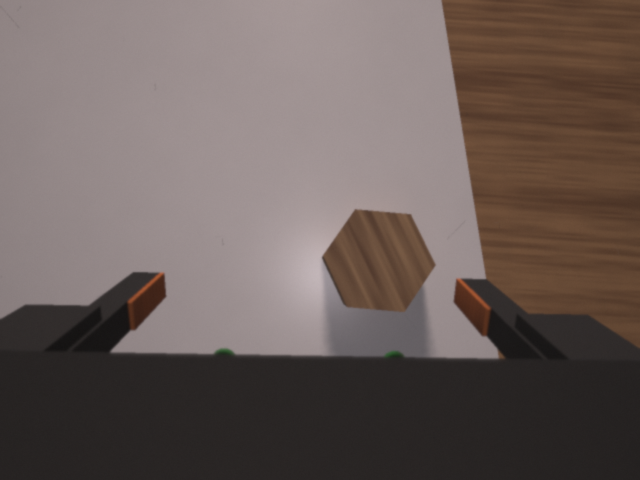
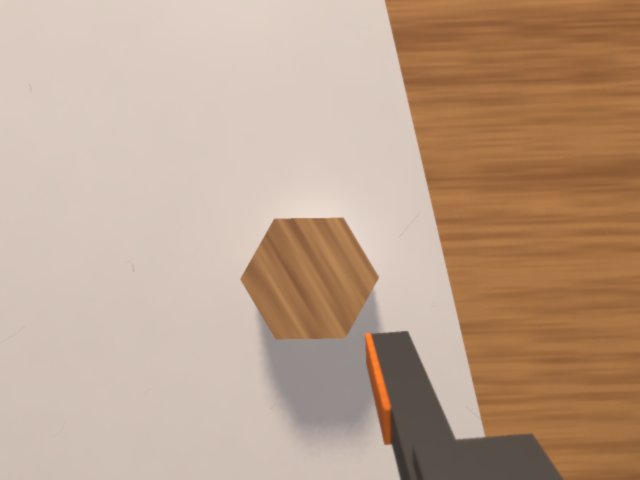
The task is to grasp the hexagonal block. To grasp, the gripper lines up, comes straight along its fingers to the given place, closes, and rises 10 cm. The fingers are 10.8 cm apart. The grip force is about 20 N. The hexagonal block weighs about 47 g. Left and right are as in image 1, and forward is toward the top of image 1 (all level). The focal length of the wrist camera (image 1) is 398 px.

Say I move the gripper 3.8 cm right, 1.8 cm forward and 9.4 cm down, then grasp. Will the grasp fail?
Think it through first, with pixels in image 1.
Open fingertips: (285, 253) and (460, 256)
Their height above the table: 0.9 cm
Way in: clear.
The fingers overlap it by 2.4 cm from their tips.
Width at the pads: 6.3 cm
Once gripped, the pads press on it head-on.
Weight: about 47 g
Center of mass: (375, 261)
The pads can hold that.
Answer: No.
